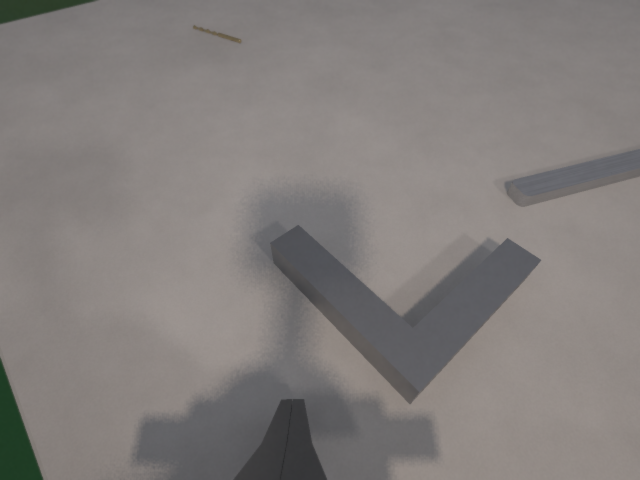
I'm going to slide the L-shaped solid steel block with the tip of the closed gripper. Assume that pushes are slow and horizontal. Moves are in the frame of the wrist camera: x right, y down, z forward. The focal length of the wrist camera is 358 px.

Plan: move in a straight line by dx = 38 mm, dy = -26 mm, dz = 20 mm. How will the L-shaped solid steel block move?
It slides along with almost no turn.
